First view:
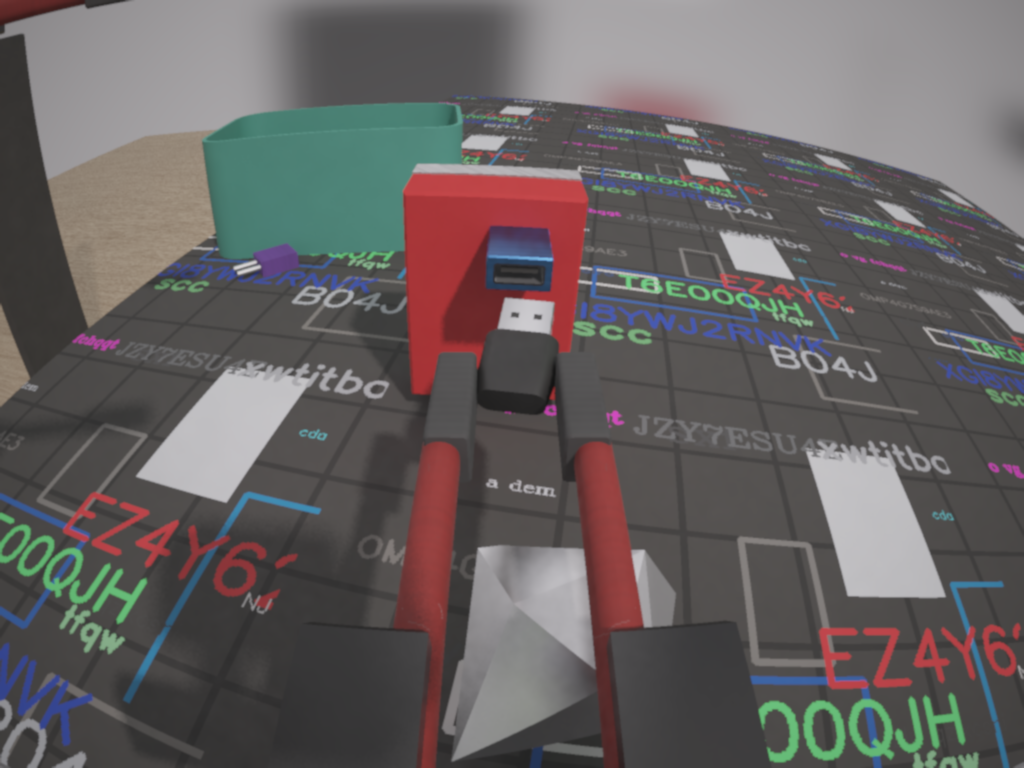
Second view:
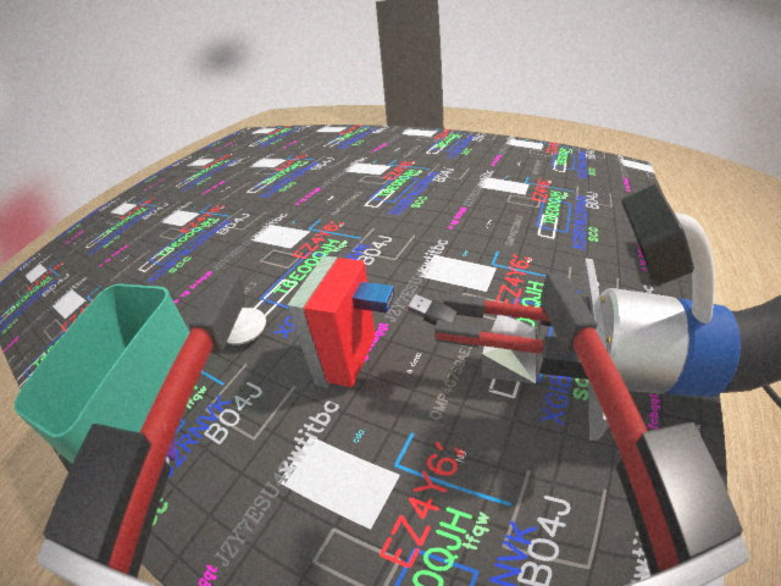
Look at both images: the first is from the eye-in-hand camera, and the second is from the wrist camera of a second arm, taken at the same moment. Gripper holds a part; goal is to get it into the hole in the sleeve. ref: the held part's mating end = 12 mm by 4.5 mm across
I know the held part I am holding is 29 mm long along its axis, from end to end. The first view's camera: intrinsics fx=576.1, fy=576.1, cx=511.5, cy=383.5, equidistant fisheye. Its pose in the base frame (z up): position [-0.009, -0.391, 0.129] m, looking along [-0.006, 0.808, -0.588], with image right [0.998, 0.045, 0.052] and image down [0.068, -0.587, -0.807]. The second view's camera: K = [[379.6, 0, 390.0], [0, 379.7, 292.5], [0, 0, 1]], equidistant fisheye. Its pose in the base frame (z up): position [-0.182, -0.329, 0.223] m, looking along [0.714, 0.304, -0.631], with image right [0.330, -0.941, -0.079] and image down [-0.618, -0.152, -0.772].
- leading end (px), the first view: x=529, y=306
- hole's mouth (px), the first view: x=519, y=274
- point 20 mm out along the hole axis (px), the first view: x=520, y=311
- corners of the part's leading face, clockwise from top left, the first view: x=504, y=297, x=554, y=301, x=554, y=315, x=505, y=310
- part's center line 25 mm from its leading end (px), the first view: x=514, y=386
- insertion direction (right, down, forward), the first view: [0.00, -0.59, 0.81]
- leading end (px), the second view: x=411, y=301
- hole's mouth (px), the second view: x=390, y=299
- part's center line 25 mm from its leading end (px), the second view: x=446, y=317
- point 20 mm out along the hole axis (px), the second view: x=420, y=303
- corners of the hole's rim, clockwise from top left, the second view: x=392, y=290, x=393, y=296, x=387, y=308, x=387, y=302
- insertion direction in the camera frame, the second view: [-0.95, -0.12, 0.27]
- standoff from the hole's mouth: 13 mm
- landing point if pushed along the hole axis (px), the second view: x=391, y=299
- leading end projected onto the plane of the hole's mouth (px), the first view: x=528, y=282
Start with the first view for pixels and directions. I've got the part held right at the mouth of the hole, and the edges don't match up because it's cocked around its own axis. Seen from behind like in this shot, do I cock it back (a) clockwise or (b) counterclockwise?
a
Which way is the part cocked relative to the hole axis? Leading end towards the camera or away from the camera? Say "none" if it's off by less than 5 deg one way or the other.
towards
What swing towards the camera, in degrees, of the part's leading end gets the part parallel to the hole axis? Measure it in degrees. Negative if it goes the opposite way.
-14
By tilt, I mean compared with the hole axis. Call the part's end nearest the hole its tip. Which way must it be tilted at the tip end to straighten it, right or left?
left
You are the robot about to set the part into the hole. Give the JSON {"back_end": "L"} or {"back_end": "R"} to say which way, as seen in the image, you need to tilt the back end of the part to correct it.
{"back_end": "R"}
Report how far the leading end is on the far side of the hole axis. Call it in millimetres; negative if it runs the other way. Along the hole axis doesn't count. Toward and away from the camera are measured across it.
2
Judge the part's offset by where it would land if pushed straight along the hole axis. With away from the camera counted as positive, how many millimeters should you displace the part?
-2 mm
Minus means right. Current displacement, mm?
-2 mm
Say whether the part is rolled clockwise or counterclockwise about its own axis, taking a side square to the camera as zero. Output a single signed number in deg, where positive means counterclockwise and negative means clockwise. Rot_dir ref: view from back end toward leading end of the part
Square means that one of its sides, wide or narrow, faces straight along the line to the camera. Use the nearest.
8
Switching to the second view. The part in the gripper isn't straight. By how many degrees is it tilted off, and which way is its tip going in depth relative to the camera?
4°, tip toward the camera
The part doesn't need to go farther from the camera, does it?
No, it doesn't.
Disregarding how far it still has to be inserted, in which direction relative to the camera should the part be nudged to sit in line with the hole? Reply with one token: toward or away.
toward
